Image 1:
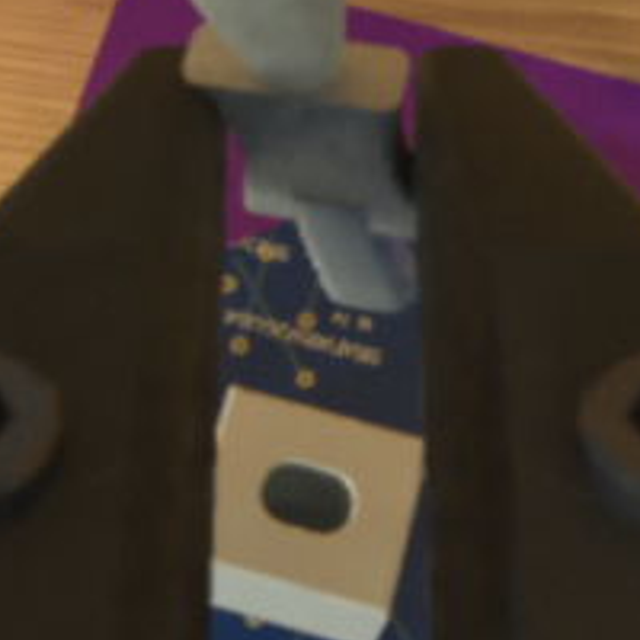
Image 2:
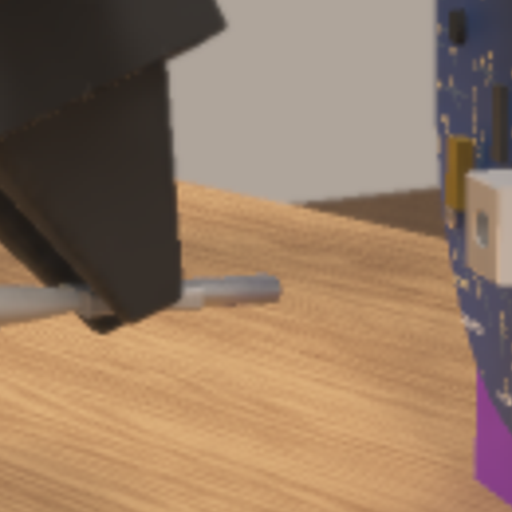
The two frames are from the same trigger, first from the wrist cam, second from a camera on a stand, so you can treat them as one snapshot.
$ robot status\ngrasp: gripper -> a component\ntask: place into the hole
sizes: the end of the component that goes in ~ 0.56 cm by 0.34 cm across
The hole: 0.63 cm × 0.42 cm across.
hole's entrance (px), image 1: (307,497)
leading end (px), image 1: (371,281)
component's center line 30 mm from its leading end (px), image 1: (281,27)
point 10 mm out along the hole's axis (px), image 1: (317,458)
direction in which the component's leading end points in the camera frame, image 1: [0.15, 0.49, 0.86]
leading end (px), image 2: (271,288)
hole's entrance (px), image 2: (481,228)
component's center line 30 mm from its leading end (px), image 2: (48,302)
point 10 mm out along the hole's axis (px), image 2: (402,233)
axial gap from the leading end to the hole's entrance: 26.4 mm
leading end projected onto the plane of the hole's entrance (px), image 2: (480,276)
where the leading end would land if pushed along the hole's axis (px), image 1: (334,413)
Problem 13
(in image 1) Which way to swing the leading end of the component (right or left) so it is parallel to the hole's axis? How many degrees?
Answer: left, 12.7°
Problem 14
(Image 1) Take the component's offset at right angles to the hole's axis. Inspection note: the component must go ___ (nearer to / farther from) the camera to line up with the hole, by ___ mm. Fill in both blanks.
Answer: Nearer to, 6.1 mm
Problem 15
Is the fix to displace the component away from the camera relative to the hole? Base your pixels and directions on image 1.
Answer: No
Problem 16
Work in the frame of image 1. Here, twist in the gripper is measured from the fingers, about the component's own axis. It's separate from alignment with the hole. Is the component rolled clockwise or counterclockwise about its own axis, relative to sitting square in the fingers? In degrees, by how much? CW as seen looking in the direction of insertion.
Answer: clockwise, 13.6°
